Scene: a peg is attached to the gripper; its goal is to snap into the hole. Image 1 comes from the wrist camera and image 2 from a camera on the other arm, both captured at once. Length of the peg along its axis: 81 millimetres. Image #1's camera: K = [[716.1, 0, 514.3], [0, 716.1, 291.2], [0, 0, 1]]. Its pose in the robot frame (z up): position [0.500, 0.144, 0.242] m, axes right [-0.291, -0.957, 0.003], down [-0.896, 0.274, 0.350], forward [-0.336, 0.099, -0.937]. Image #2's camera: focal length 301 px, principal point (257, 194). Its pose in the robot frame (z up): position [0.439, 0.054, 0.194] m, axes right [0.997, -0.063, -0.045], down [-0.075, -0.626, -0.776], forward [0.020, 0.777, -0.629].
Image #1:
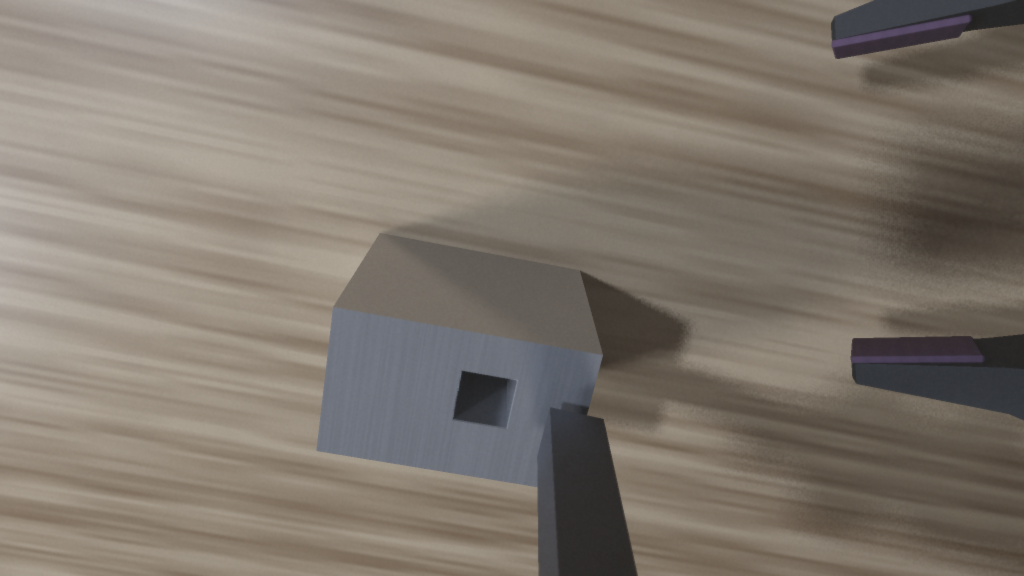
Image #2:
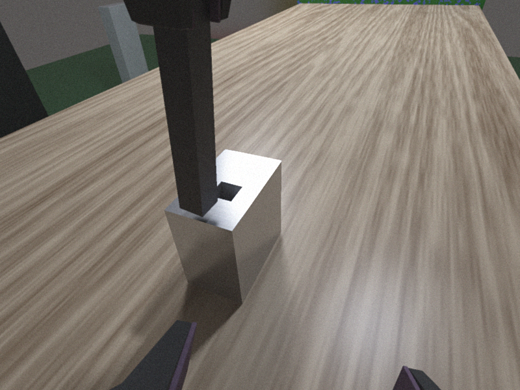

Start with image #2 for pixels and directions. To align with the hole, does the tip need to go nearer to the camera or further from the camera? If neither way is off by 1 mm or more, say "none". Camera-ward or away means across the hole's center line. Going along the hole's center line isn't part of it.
further

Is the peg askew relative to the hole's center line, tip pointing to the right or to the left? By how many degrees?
5° left

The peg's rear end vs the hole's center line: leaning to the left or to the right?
right

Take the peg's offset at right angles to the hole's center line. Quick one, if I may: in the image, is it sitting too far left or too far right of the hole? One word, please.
left

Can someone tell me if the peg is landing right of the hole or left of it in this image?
It's landing left of it.
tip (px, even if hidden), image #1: (570, 436)
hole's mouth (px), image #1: (484, 400)
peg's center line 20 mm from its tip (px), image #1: (575, 484)
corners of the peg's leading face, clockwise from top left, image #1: (551, 408), (601, 419), (588, 464), (539, 453)
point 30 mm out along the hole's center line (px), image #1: (478, 481)
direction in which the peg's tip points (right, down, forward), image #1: [0.03, -0.26, 0.96]
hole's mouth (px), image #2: (226, 191)
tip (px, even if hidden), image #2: (199, 205)
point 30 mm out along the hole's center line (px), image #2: (218, 136)
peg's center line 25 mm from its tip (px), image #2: (194, 156)
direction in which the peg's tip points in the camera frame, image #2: [-0.05, 0.78, 0.62]
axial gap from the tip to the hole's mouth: 5.7 mm
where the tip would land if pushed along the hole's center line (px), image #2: (201, 214)
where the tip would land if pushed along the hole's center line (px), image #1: (568, 423)

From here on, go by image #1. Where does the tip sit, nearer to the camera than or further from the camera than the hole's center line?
further
